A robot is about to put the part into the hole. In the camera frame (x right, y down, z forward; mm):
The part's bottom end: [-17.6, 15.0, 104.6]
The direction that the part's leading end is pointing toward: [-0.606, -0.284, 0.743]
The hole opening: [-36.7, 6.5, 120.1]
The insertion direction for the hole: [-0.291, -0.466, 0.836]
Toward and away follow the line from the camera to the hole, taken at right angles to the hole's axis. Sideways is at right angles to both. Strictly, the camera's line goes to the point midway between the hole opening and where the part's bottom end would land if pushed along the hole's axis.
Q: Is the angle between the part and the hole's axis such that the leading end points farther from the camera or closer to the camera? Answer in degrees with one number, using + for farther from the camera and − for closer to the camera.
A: 7
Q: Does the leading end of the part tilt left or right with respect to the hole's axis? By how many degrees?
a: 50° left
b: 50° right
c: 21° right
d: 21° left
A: d
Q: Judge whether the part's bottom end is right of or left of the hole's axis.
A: right
